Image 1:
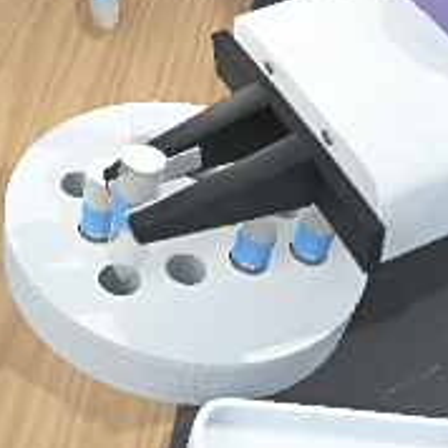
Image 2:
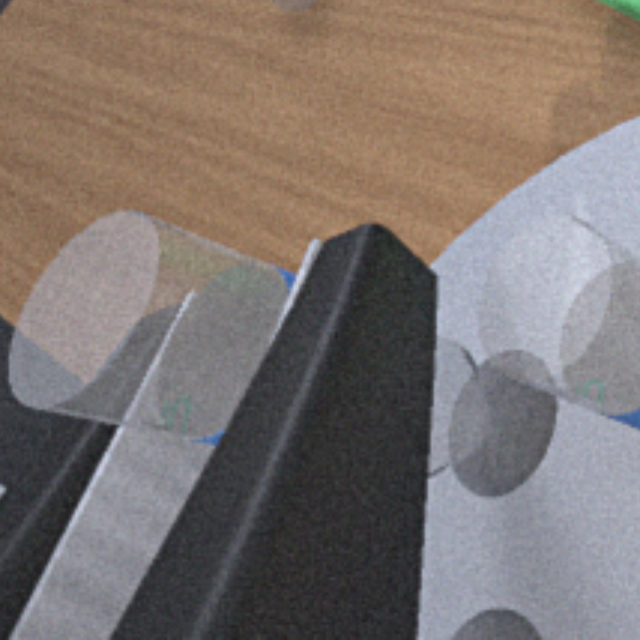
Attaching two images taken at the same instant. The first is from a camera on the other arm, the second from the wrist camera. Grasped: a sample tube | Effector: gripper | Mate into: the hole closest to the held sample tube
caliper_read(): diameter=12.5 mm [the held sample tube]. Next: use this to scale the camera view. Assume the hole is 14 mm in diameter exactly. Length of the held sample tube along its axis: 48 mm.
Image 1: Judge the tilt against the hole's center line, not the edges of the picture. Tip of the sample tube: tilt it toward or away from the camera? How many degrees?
Away, 3.4°
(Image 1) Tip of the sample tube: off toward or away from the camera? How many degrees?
Toward, 3.4°
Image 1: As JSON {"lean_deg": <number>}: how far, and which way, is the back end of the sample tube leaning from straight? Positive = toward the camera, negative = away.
{"lean_deg": -3.4}
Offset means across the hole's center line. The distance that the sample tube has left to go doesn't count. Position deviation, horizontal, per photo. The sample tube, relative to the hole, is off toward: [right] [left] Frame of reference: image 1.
Right
